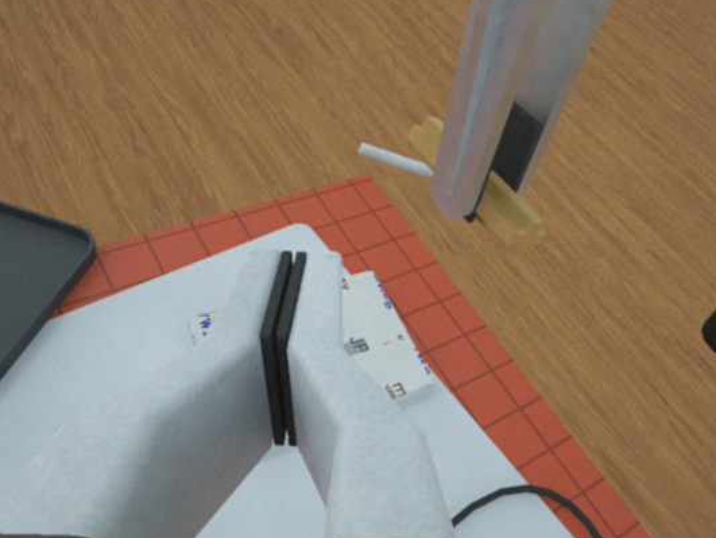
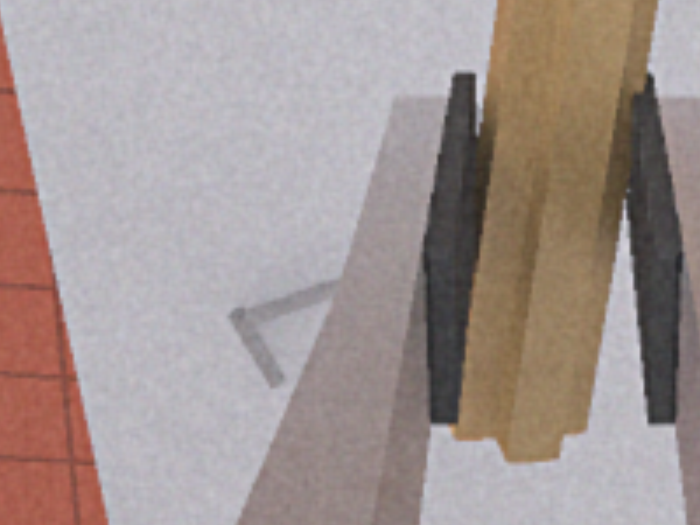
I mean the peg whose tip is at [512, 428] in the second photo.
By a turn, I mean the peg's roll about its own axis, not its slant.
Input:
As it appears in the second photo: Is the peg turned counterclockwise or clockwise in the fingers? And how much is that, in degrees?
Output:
17 deg counterclockwise

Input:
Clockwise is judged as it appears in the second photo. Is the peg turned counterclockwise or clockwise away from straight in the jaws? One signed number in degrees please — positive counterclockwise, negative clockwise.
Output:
17

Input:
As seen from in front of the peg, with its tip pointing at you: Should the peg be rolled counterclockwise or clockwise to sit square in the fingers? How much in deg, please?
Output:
17 deg counterclockwise

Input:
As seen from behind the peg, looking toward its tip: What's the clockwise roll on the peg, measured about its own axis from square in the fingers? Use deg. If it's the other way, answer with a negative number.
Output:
-17
